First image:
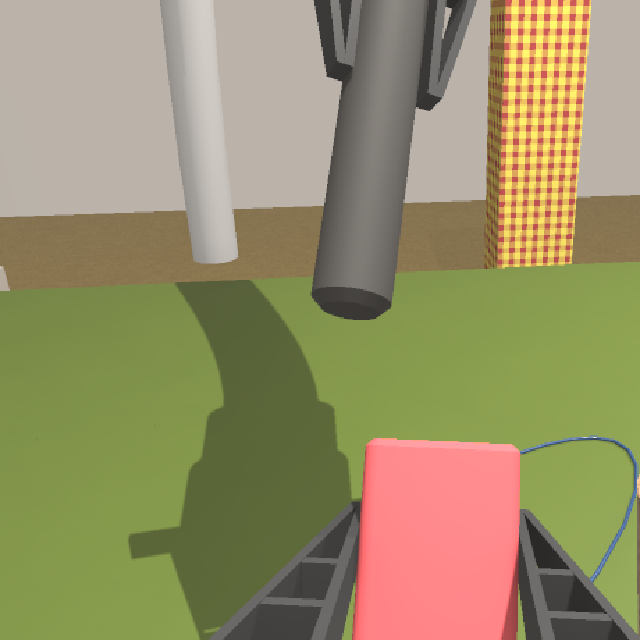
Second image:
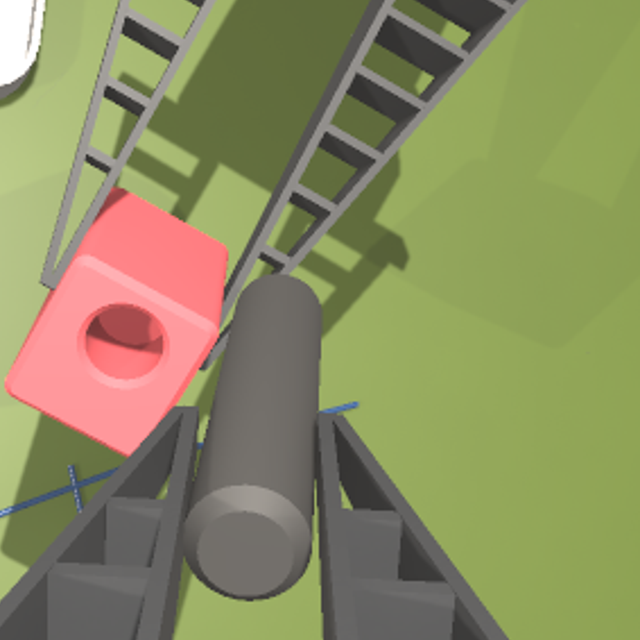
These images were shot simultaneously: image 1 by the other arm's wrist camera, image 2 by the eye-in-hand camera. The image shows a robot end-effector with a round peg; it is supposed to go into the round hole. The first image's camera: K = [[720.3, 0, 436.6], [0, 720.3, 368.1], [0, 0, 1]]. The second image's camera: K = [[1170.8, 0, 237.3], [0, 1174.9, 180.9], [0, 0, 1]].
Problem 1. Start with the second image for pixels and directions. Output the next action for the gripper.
Tilt the round peg's rear end 3 degrees right, pivoting on its leading end. Move the round peg 26.3 mm left and 21.3 mm farther from the camera. Then slide it straight in.
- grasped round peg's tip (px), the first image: x=350, y=311
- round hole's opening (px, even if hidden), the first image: x=439, y=447
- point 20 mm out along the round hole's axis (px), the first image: x=444, y=356
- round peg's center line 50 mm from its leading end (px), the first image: x=382, y=68
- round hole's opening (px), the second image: x=123, y=346
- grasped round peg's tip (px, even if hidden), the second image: x=279, y=310
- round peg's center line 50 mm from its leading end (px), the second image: x=258, y=458
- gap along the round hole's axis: 20.4 mm
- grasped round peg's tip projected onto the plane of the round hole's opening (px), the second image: x=279, y=266
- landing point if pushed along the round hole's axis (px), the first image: x=341, y=423
